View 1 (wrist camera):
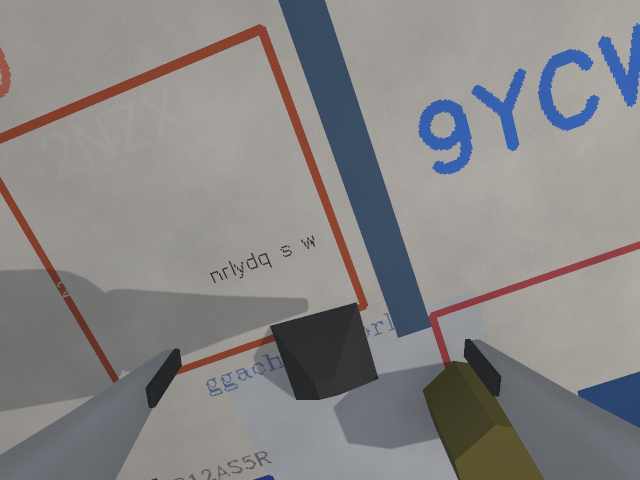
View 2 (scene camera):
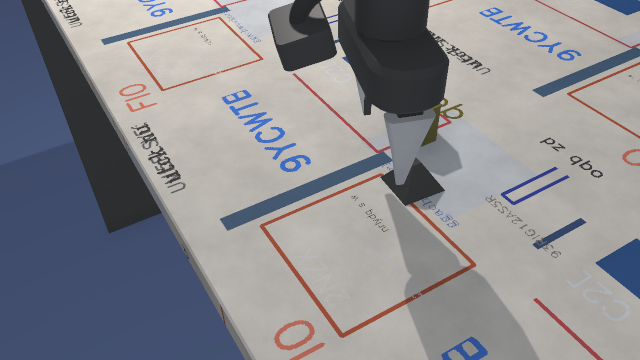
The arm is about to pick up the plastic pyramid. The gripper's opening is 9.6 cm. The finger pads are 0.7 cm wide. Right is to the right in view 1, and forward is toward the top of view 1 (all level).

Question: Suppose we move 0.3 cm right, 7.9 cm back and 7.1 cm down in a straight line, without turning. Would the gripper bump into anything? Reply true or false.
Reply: true
